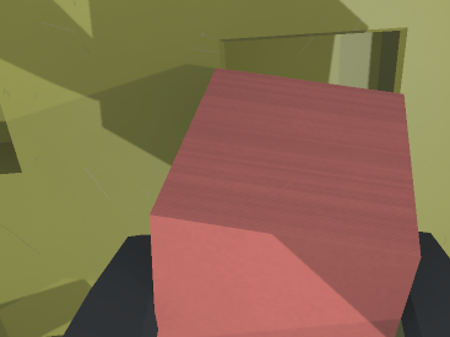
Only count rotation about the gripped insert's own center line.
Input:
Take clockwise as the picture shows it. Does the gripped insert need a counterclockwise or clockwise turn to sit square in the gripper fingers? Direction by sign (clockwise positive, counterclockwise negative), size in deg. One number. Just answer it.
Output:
-5.7
